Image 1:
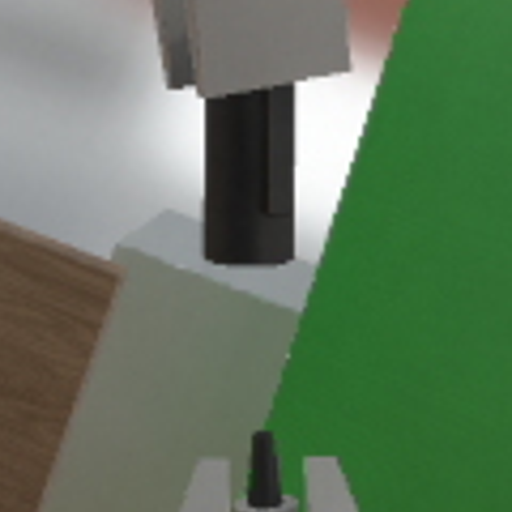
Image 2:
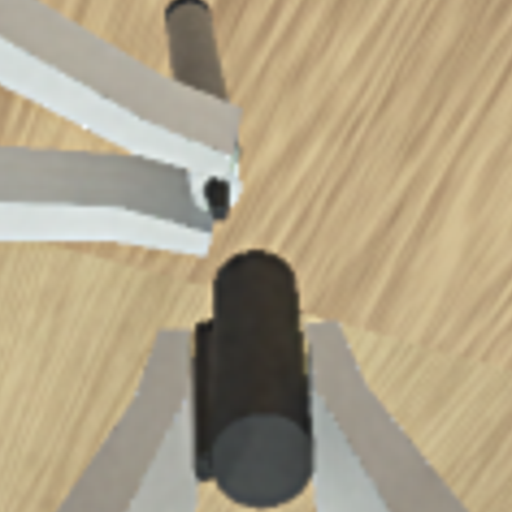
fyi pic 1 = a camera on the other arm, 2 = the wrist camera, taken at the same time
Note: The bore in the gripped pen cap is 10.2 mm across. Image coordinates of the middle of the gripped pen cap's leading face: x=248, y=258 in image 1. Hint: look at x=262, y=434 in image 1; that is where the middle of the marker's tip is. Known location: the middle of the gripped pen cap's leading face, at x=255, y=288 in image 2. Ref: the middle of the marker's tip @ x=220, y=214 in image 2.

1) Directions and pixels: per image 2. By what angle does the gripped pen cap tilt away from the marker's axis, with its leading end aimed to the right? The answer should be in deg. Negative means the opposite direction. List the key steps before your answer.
Leading end at x=255, y=288
30 mm back along its center line: x=261, y=435
If it were straight, that would be at x=282, y=425
The difference has a component of 22.0 px to the left
At about 8.07 px/mm, that's 22.0 / 8.07 = 2.7 mm
Its tail end leans asin(2.7 / 30) = 5° that way, so its leading end points to the right
=> 5
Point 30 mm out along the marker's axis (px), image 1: x=252, y=200
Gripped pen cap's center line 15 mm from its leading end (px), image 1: x=250, y=148
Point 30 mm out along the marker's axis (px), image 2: x=238, y=321
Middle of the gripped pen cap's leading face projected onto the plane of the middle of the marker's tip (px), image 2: x=240, y=212
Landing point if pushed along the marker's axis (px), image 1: x=255, y=428
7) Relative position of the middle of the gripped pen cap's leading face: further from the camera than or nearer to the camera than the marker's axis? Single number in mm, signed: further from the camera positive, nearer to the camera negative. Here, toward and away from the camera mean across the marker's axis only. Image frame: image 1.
3.2
